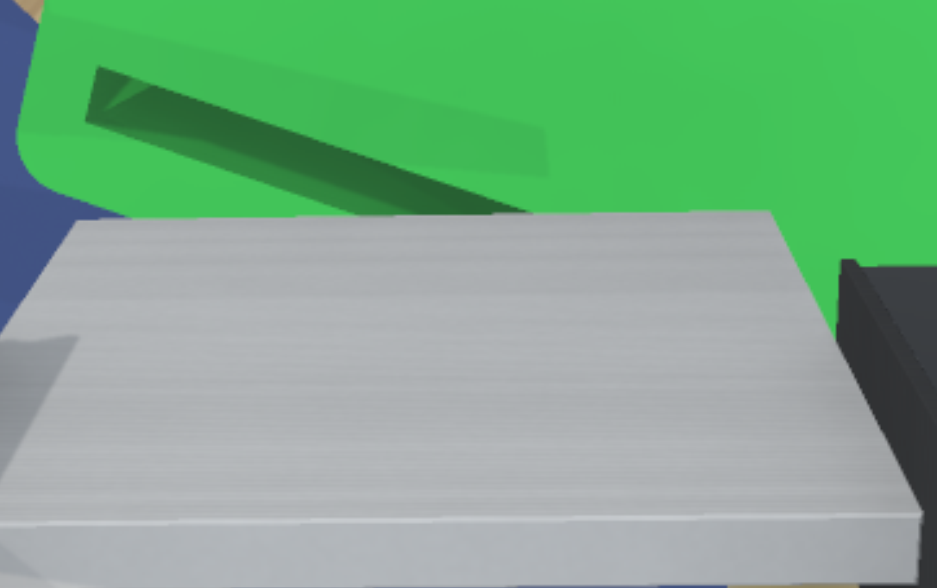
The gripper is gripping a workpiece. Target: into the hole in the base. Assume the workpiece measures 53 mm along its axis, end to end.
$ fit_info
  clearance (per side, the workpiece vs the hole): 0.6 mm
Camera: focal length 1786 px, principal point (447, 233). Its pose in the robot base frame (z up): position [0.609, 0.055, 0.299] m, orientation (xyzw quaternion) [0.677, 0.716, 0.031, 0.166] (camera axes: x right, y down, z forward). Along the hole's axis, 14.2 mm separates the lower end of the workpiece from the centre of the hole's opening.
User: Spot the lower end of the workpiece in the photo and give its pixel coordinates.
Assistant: (422, 239)
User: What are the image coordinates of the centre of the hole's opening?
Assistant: (385, 194)
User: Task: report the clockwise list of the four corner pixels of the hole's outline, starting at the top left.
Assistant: (97, 65), (701, 269), (681, 326), (84, 121)
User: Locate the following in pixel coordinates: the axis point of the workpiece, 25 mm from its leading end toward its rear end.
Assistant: (412, 356)
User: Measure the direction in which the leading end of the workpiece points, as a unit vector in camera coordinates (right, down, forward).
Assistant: [0.01, -0.32, 0.95]
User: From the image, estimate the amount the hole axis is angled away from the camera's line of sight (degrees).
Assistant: 20
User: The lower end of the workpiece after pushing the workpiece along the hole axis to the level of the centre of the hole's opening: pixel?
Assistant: (456, 196)
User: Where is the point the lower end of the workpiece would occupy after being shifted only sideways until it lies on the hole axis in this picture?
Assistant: (346, 236)
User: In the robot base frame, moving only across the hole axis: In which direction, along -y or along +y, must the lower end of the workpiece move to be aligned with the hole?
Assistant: -y
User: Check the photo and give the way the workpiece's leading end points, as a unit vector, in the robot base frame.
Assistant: [-0.04, -0.18, -0.98]
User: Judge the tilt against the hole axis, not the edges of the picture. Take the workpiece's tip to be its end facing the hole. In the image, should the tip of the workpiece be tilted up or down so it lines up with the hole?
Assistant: down
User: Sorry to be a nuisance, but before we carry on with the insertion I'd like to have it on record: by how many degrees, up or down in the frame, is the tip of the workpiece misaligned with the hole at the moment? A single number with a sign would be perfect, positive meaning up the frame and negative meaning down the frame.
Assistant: +3°
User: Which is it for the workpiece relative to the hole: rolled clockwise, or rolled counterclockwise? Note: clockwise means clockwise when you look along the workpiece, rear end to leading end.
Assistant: counterclockwise
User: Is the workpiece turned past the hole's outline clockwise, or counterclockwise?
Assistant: counterclockwise
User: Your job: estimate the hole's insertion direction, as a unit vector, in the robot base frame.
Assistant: [0.00, 0.00, -1.00]
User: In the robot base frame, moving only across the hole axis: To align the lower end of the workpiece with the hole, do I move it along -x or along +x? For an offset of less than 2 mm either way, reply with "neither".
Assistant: neither
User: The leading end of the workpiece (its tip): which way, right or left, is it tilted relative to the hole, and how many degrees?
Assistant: Left, 10°
